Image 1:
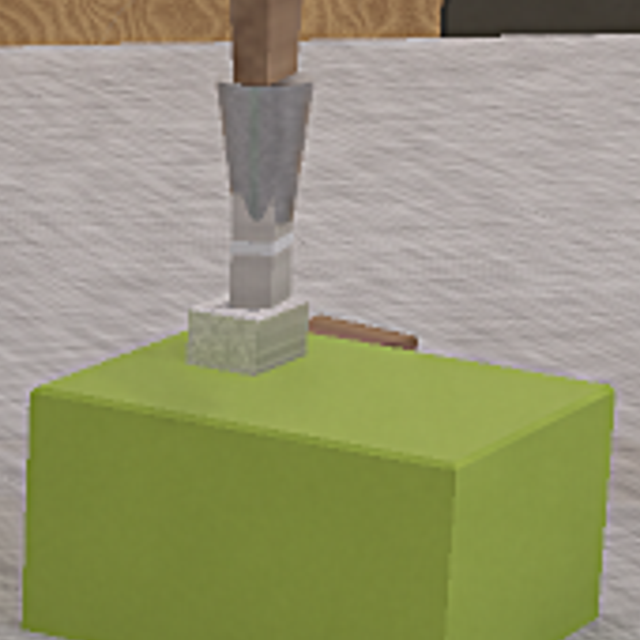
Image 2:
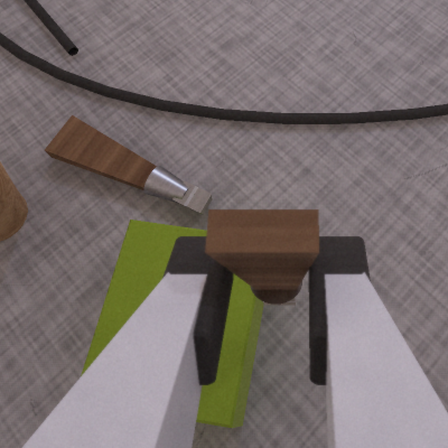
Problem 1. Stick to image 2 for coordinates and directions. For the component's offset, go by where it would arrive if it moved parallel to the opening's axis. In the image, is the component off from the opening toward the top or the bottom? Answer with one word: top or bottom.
top
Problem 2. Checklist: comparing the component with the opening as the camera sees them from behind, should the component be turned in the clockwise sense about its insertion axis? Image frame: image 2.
Yes
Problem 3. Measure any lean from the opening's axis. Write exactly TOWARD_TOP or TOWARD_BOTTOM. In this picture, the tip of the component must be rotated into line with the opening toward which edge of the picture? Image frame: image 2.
TOWARD_BOTTOM
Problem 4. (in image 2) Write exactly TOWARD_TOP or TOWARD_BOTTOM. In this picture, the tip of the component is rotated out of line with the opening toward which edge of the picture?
TOWARD_TOP
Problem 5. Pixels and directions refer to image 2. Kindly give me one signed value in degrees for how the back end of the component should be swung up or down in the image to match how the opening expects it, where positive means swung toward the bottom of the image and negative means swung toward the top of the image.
-2°
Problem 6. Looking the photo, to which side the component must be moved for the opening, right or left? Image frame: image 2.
Left
